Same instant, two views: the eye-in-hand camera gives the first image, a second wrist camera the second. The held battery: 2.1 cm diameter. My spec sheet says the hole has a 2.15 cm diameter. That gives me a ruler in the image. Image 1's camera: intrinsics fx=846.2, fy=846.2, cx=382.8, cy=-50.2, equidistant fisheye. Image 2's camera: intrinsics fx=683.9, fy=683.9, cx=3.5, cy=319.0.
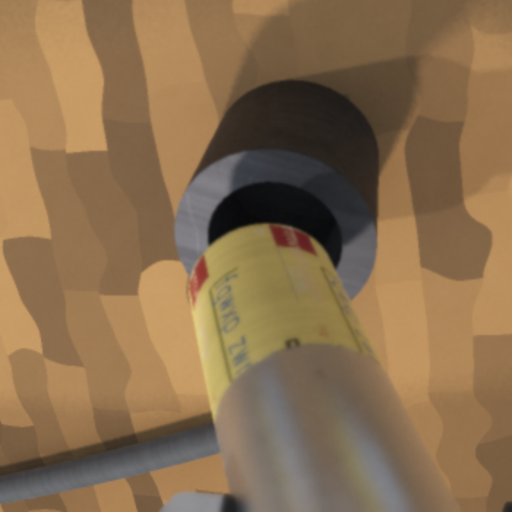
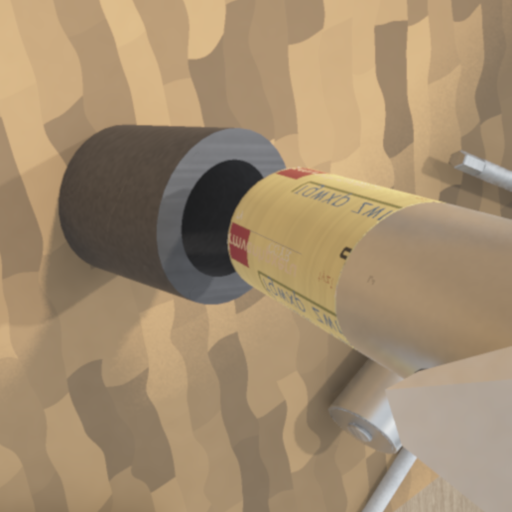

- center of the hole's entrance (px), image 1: [274, 242]
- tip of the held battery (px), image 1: [262, 286]
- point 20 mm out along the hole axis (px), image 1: [256, 312]
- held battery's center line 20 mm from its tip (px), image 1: [290, 369]
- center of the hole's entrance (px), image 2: [227, 219]
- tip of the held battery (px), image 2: [286, 230]
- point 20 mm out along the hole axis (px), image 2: [319, 236]
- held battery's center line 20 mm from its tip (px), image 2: [364, 264]
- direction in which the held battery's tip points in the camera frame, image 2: [-0.16, -0.35, 0.92]
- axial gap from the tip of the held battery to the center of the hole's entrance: 0.013 m
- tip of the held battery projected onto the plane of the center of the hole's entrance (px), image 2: [228, 219]
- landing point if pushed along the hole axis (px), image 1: [273, 241]
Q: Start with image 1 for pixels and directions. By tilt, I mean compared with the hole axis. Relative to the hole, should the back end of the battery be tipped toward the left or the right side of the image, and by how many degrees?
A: Toward the left side, 17 degrees
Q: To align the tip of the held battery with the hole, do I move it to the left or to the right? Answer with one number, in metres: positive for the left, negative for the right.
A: 0.000
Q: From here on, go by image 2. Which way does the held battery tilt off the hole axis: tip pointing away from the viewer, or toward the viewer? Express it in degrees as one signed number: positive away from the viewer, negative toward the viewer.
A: 16
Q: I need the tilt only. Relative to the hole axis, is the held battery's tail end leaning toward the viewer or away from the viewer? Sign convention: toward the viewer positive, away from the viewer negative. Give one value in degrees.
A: 16
